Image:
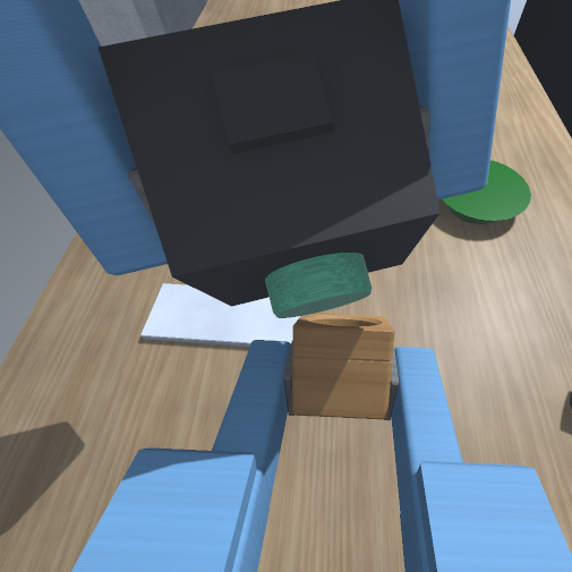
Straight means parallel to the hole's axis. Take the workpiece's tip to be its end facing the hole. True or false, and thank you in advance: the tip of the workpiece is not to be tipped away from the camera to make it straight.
False
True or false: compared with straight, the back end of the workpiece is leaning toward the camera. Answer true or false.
false
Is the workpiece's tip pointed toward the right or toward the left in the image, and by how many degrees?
Toward the right, 17°
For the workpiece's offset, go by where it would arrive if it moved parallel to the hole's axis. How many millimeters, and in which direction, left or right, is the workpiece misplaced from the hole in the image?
4.3 mm, left
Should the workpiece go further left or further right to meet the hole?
right
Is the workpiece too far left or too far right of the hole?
left
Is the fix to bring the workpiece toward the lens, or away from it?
Away from the lens, 31.4 mm.
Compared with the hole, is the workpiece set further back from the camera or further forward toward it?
Further forward
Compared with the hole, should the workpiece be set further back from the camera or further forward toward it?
Further back
